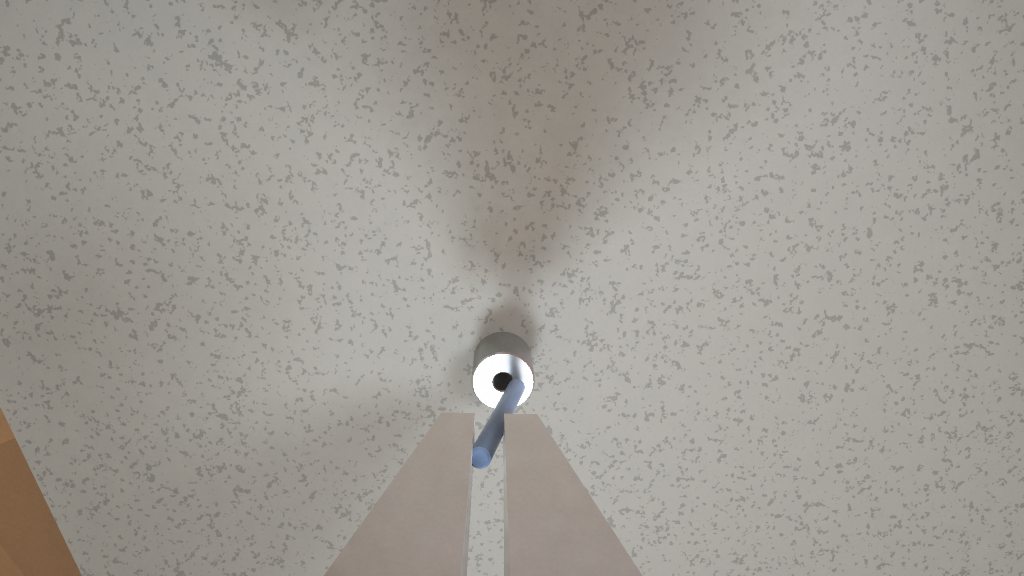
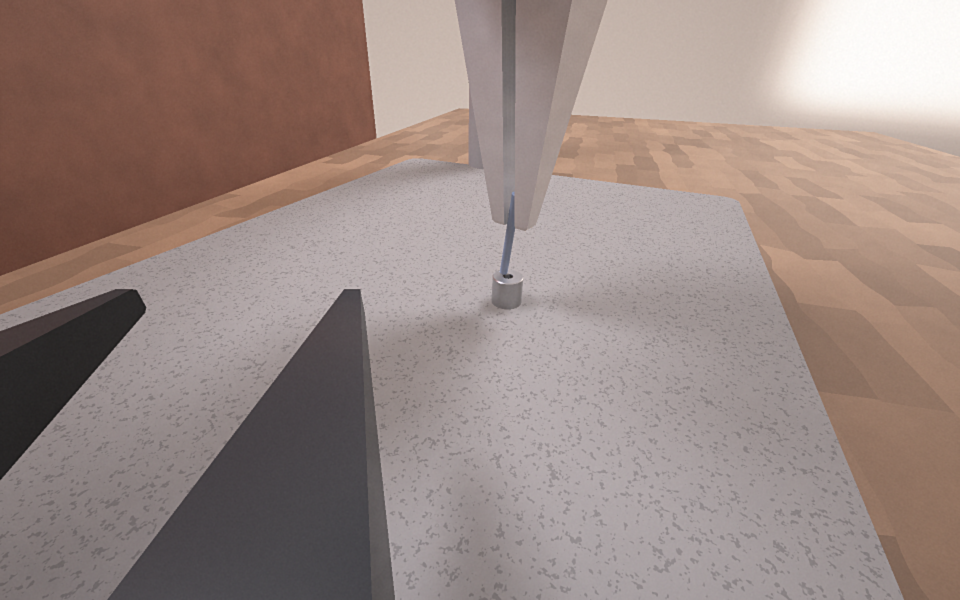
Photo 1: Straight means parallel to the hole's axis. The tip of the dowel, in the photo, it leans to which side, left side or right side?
right

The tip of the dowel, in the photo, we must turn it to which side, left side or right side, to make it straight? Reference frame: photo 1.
left

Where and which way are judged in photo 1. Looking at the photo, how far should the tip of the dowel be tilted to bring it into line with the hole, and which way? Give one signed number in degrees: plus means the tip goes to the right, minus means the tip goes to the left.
-10°

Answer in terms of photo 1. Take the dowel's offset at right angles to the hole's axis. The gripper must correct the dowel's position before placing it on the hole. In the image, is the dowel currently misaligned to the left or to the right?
To the right

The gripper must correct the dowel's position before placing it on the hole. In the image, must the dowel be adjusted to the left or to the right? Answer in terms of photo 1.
To the left

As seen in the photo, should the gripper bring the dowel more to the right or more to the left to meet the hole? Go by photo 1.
It should bring it more to the left.

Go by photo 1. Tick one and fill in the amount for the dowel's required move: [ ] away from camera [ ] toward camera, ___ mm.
Toward camera, 1.2 mm

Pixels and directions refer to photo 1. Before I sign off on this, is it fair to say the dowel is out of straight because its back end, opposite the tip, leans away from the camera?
No

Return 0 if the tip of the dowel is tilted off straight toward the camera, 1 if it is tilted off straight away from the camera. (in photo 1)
1

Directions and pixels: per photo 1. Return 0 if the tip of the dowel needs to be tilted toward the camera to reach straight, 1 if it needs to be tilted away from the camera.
0
